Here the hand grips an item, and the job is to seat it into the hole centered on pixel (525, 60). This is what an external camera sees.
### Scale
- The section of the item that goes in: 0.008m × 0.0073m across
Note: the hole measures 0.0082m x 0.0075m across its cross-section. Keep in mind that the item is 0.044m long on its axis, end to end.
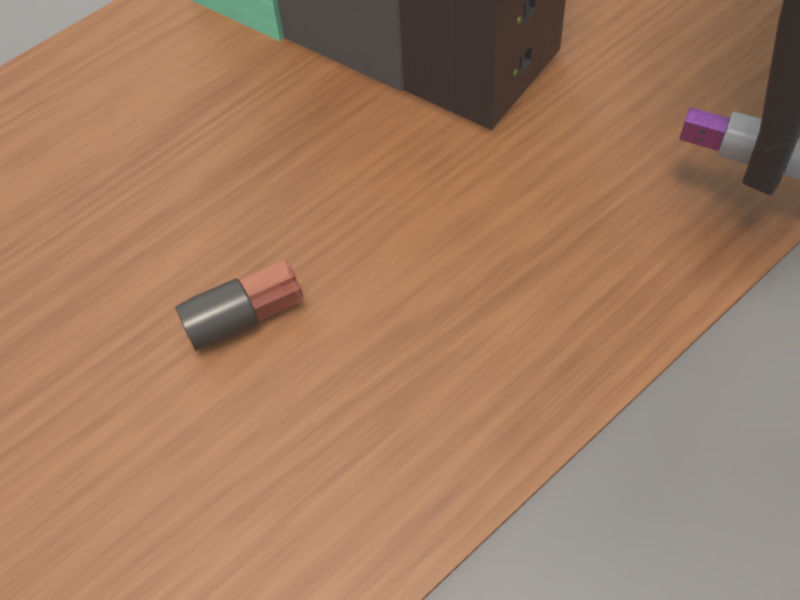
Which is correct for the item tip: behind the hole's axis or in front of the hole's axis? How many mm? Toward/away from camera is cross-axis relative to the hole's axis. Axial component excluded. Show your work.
Tip at [684, 122], hole at [525, 60]
Gap along the axis ≈ 58.2 mm
Pushed straight in, it lands at [515, 50]
Its miss has a component of 12.9 px toward the viewer
Scale that way ≈ 1.07 px/mm
Offset = 12.9 / 1.07 = 12.1 mm
Answer: in front, 12.1 mm
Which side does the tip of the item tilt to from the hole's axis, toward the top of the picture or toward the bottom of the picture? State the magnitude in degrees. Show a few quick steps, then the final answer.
Tip at [684, 122]
30 mm back along its center line: [786, 151]
If it were straight, that would be at [781, 162]
The difference has a component of 13.0 px toward the top of the picture
At about 3.62 px/mm, that's 13.0 / 3.62 = 3.6 mm
Its back end leans asin(3.6 / 30) = 7° that way, so its tip points toward the bottom of the picture
Answer: down, 7°
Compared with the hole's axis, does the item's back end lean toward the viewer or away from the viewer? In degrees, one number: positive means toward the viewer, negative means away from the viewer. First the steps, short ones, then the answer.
If it were straight, the item would be seen about 79° from end-on
It's seen about 88° from end-on
Its back end leans 88 - 79 = 9° away from the viewer, so its tip points toward the viewer
Answer: -9
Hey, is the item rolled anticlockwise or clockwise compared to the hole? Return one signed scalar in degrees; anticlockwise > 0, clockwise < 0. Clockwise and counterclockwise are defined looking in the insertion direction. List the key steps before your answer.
Across its tip, its midline runs from [681, 130] to [688, 113]
Matched to the hole, that would run from [681, 130] to [688, 113]
So it's rolled about 0°
Answer: 0
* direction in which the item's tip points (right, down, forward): [-0.92, -0.32, 0.24]
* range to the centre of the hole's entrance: 34.2 cm
